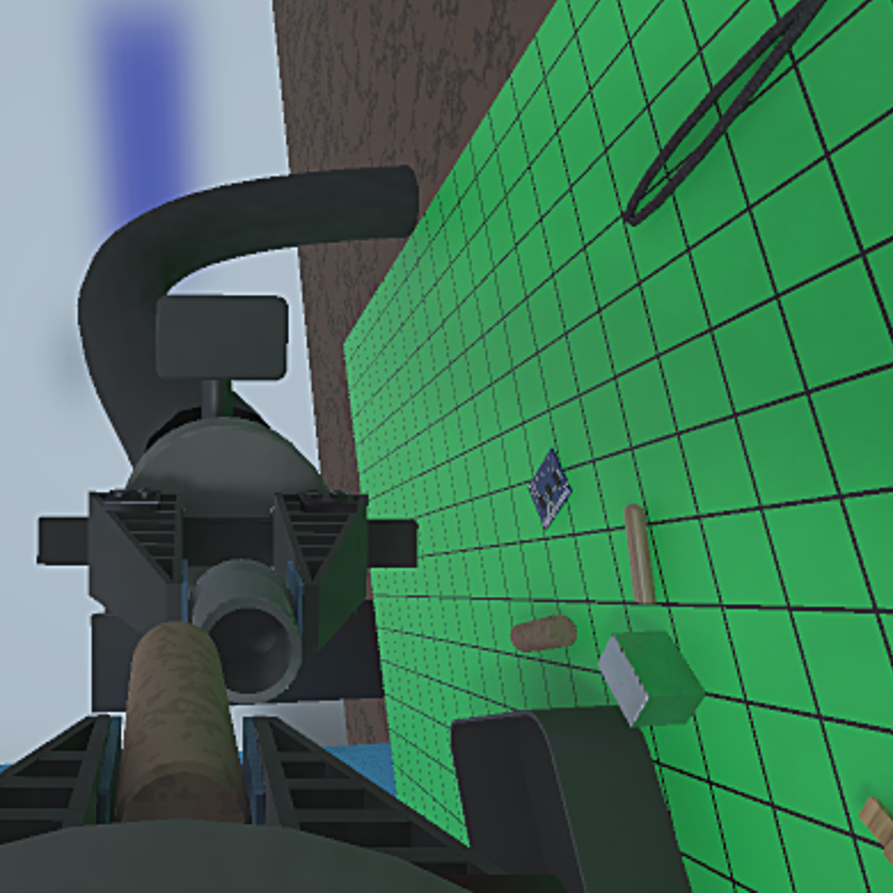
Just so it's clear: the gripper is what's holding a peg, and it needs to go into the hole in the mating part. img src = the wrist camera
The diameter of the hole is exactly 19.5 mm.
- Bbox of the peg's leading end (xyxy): [136, 624, 215, 704]
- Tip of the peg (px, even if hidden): (176, 664)
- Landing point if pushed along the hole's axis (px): (176, 654)
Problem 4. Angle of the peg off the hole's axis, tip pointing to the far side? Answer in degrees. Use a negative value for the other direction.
+4
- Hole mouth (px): (248, 650)
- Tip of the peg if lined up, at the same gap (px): (250, 660)
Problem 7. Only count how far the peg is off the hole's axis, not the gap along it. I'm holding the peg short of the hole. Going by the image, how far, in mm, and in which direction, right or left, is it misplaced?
16.0 mm, left
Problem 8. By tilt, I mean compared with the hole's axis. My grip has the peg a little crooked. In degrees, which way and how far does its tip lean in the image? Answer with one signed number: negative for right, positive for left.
2°
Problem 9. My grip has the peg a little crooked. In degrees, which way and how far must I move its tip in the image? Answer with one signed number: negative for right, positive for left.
-2°
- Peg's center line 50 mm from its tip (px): (181, 790)
